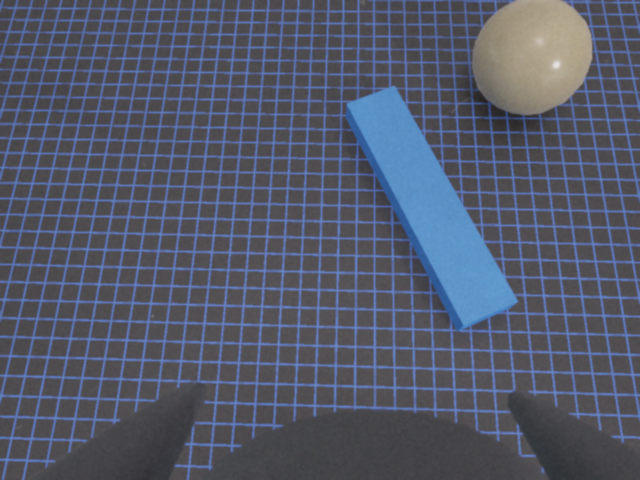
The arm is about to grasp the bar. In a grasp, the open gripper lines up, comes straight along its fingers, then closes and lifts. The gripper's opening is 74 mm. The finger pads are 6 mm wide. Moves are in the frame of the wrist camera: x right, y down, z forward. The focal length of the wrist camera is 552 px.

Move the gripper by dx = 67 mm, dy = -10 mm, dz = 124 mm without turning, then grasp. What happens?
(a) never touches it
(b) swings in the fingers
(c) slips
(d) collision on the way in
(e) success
e

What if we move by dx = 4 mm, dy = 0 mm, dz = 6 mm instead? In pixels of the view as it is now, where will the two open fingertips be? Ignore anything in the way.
(228, 385) and (516, 393)

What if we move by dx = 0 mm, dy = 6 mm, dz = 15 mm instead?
(217, 397) and (489, 405)

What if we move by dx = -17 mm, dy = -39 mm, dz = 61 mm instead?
(193, 235) and (401, 239)
